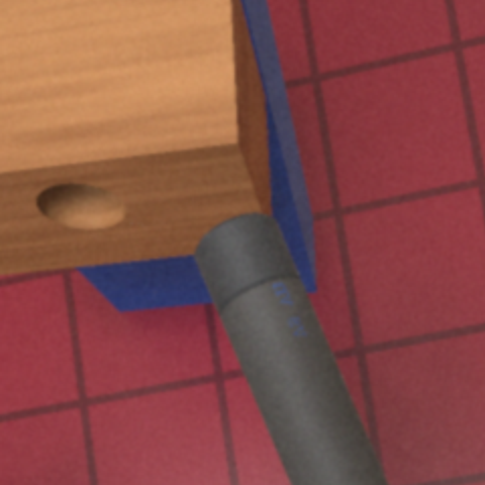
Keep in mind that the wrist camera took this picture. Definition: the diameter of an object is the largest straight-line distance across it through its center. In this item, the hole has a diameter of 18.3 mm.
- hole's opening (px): x=82, y=207
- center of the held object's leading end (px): x=234, y=236
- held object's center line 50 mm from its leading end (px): x=332, y=468
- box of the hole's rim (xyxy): [36, 183, 126, 229]
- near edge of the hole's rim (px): x=76, y=183
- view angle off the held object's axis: 66 deg
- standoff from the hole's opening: 0.013 m
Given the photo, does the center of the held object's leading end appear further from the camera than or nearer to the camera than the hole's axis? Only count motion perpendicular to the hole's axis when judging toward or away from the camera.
nearer
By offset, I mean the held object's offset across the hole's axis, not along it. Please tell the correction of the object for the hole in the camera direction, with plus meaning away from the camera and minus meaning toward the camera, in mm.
+15 mm
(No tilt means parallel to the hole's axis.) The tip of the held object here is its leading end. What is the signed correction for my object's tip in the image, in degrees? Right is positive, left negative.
20°
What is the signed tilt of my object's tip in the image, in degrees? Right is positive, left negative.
-20°
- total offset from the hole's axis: 0.034 m
